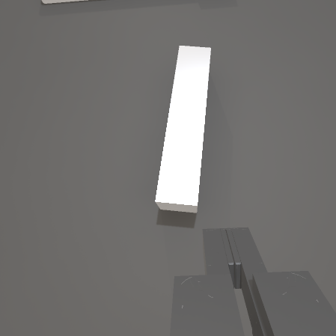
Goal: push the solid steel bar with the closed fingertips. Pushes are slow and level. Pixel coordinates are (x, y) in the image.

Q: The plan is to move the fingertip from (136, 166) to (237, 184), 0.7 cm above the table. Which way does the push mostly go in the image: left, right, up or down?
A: right

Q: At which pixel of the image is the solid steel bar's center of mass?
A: (187, 123)

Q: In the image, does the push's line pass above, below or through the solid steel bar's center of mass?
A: Below it

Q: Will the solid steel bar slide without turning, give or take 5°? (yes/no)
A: no
